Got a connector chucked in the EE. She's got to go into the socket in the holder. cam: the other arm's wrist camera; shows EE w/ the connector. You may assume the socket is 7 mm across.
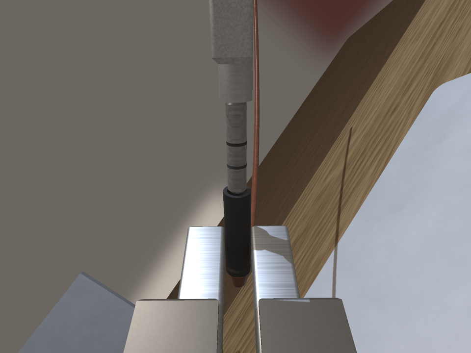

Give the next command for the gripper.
Tilt the connector's back end 2° toward the camera, pivoting on its tip. Then slide it straight in.
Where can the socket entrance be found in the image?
[237, 190]
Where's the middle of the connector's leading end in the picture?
[237, 190]
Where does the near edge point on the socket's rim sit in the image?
[237, 196]
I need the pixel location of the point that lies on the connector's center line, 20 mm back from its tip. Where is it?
[236, 132]
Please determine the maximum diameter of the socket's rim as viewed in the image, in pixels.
21
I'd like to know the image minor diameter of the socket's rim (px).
10
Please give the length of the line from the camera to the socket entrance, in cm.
10.3 cm
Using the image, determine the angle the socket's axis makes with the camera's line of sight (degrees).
61
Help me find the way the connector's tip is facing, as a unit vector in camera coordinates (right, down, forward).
[0.02, 0.91, 0.42]
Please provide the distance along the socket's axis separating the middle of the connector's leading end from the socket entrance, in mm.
0.2
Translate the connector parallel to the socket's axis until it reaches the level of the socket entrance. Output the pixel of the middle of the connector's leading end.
[237, 191]
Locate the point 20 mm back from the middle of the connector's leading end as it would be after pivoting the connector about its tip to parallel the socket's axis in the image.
[236, 133]
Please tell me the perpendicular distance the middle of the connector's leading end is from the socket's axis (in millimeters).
0.3
